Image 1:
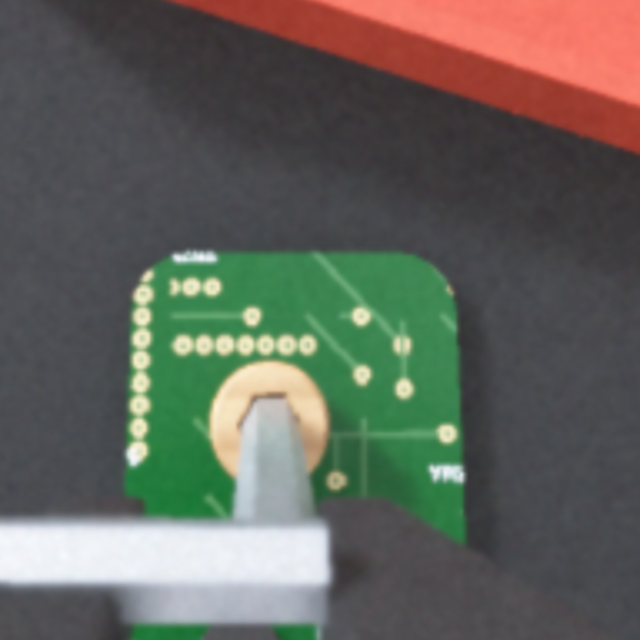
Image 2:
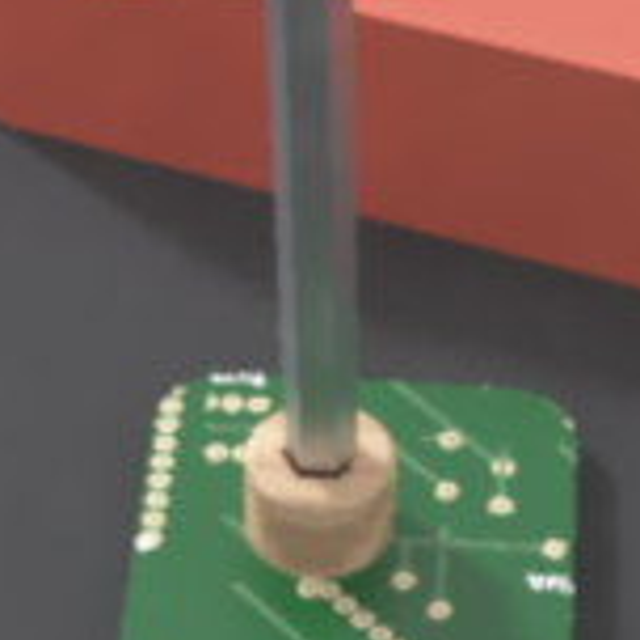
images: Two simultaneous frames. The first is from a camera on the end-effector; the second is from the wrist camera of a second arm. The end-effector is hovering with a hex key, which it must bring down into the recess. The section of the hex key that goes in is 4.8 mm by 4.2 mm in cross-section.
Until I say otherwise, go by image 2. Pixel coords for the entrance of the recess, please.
[320, 451]

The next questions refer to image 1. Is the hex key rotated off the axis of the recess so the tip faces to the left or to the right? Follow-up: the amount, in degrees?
right, 2°

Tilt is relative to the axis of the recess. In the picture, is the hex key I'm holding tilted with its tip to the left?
No

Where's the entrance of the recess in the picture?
[270, 425]

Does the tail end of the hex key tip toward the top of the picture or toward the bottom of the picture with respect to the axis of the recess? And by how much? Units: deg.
down, 6°

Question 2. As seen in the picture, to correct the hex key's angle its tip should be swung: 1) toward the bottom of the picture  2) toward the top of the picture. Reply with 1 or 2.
1

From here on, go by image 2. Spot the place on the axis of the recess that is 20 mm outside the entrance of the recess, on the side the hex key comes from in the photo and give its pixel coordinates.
[329, 209]

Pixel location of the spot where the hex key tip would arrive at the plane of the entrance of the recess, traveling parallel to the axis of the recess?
[321, 451]

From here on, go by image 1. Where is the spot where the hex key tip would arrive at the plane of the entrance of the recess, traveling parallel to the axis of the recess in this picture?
[270, 424]

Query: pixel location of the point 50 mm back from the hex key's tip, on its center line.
[276, 562]

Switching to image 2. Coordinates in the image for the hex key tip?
[321, 447]

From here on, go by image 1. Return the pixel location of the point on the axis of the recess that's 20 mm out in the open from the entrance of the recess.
[282, 435]

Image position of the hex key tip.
[271, 425]

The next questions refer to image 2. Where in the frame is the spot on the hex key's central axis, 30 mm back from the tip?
[312, 97]
